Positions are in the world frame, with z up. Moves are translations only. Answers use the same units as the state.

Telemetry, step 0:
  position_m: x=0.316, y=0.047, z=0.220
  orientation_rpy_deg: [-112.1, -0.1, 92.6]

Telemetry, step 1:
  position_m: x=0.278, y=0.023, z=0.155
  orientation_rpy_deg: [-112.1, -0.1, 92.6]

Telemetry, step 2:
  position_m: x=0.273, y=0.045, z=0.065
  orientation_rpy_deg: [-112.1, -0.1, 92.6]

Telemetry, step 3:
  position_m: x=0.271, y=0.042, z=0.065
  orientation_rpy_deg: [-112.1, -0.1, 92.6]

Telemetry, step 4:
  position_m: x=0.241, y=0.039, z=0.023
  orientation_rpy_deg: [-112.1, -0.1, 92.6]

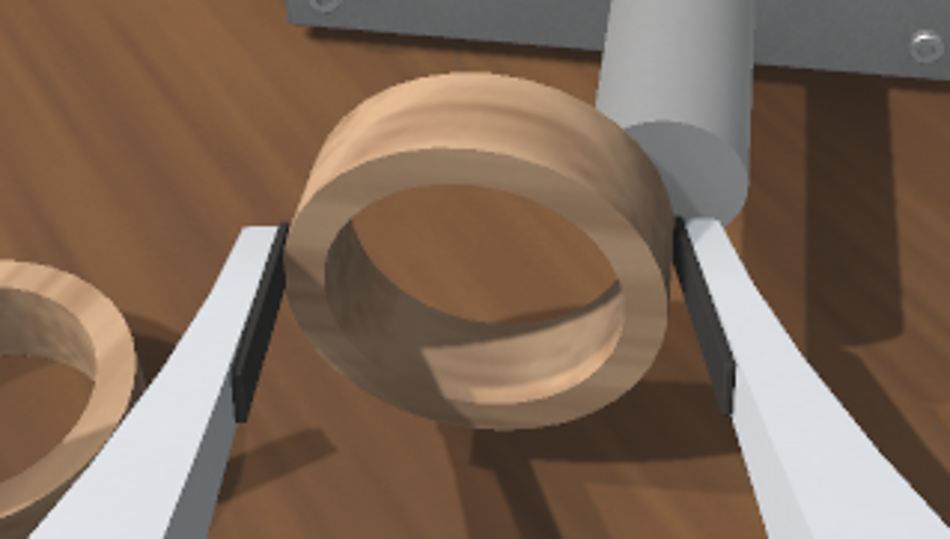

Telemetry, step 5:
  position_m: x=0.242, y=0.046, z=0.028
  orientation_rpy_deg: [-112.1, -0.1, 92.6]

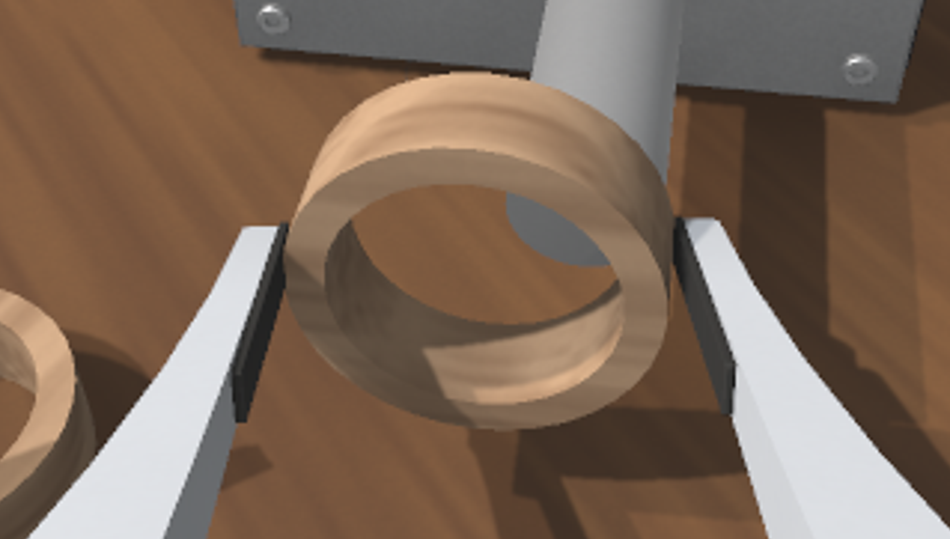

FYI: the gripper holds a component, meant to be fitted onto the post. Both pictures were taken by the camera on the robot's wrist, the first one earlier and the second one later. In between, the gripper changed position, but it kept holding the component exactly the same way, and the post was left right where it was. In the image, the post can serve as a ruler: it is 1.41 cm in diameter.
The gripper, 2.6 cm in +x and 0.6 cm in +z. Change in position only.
x=0.026, y=0.000, z=0.006
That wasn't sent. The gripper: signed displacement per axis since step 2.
x=-0.031, y=0.001, z=-0.037
